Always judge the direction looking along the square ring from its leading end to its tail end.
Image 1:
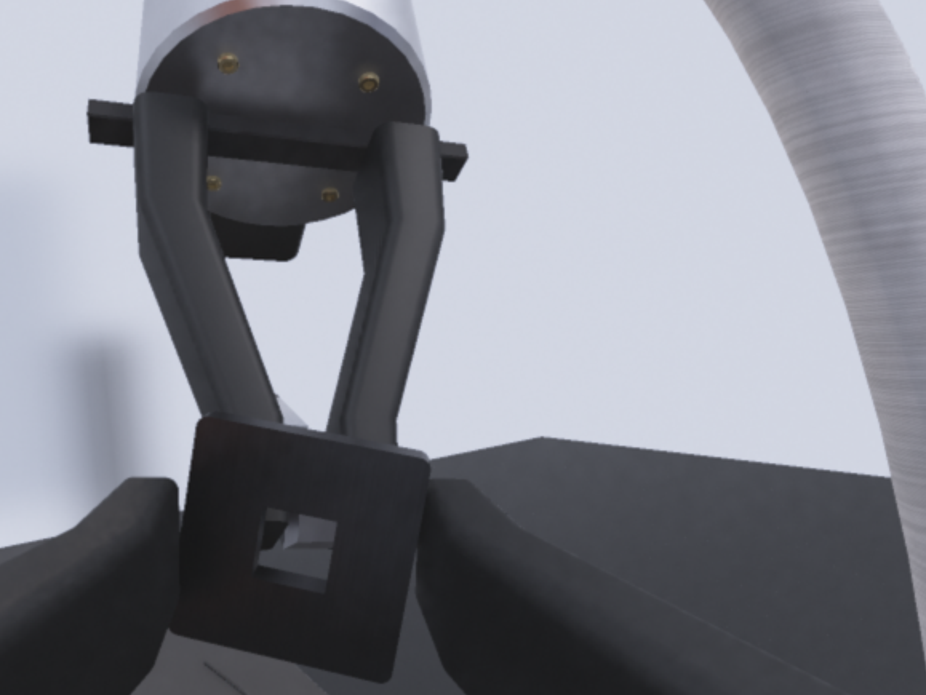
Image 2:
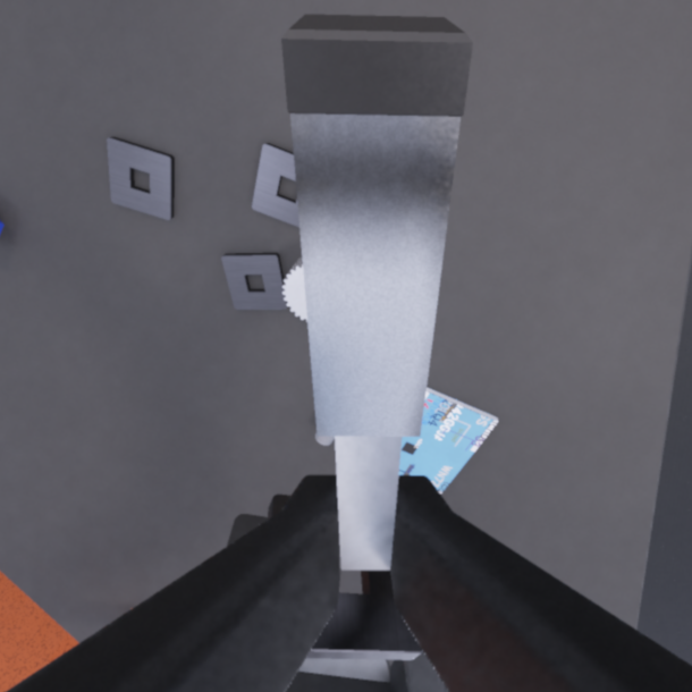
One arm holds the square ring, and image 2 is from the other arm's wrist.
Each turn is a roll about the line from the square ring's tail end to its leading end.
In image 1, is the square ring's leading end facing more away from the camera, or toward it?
away
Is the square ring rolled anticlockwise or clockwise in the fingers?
anticlockwise
